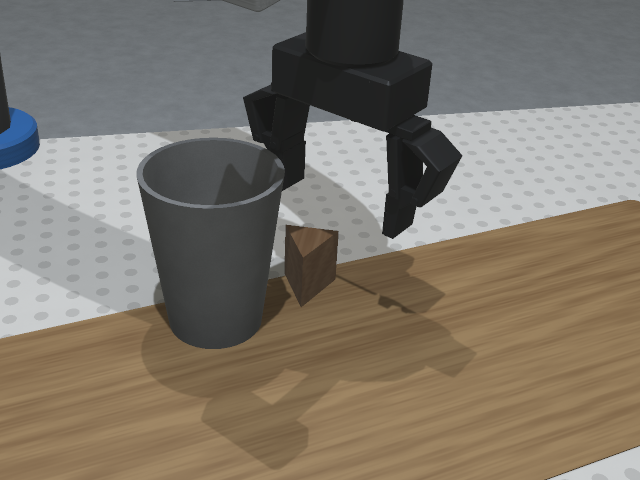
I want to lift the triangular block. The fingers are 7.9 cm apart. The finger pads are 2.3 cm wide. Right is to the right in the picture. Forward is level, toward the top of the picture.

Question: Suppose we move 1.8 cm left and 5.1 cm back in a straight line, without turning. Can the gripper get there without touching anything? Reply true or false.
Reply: false
